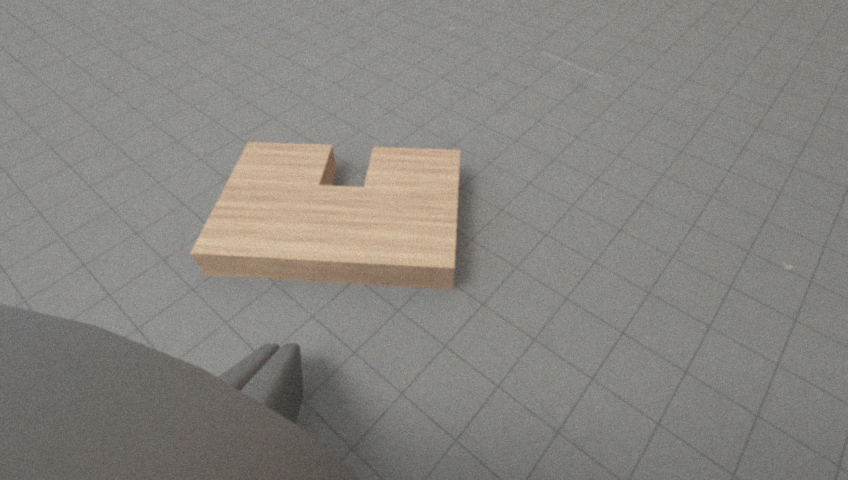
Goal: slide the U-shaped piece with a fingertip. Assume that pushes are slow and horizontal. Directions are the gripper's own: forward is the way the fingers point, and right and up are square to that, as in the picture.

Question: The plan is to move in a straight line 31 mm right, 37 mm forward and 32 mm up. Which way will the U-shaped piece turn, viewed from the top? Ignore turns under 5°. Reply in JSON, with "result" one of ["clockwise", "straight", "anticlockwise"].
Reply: {"result": "anticlockwise"}
